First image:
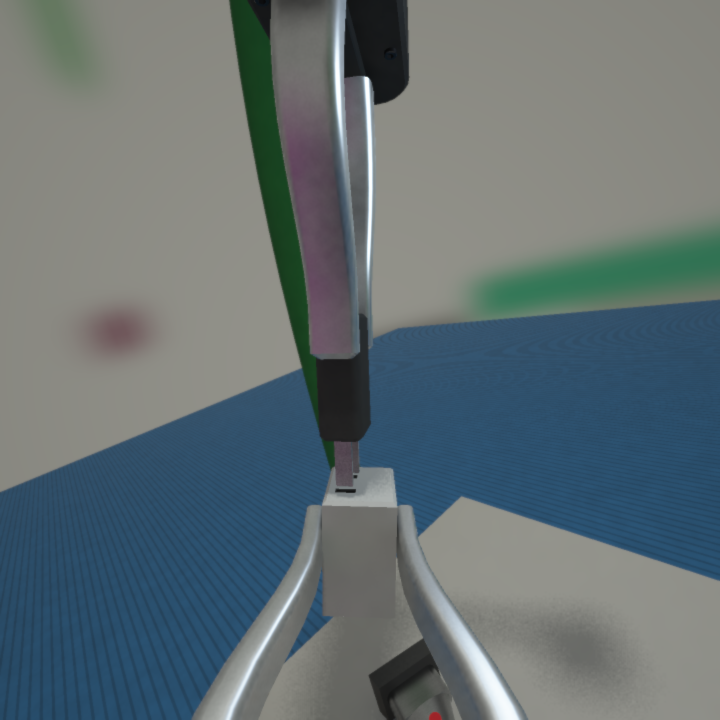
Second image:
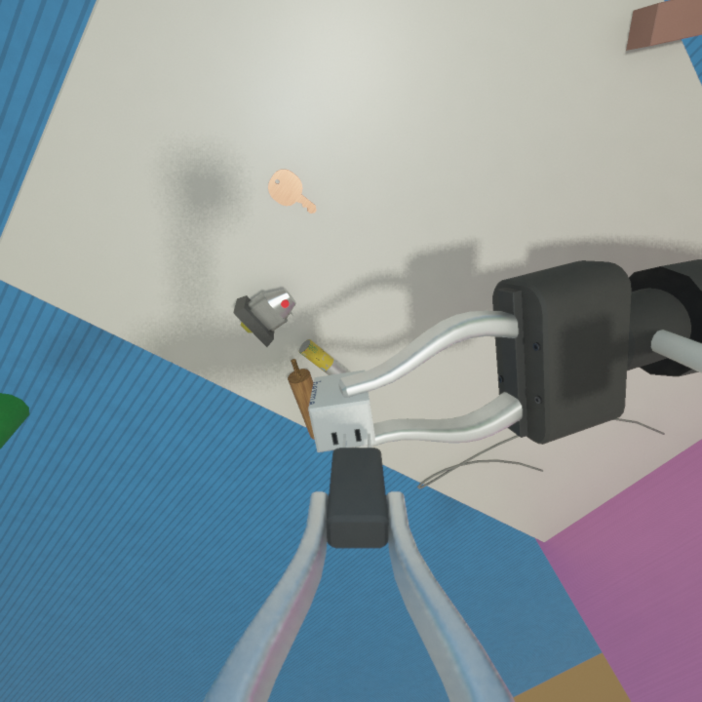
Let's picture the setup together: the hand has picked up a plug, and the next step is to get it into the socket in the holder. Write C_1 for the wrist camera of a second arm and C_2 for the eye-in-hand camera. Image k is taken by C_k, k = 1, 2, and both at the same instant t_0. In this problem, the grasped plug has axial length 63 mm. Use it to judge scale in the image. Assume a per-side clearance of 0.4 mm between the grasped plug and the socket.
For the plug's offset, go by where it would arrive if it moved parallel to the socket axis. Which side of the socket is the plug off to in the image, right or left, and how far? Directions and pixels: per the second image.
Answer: Right, 6 mm
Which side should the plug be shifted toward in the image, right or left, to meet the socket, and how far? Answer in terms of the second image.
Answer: Left, 6 mm
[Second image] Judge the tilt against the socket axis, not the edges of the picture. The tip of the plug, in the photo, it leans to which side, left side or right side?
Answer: right
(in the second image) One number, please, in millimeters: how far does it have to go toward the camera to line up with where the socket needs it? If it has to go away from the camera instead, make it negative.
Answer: -2 mm
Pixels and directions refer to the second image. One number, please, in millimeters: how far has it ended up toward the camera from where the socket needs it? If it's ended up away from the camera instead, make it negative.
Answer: +2 mm
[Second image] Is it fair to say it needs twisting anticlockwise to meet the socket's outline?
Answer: Yes
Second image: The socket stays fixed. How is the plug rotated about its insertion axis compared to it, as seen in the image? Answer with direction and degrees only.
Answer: clockwise 8 degrees
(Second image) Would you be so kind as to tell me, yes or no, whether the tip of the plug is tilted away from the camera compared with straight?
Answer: No
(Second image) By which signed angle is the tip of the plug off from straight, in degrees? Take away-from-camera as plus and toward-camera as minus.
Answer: -3°
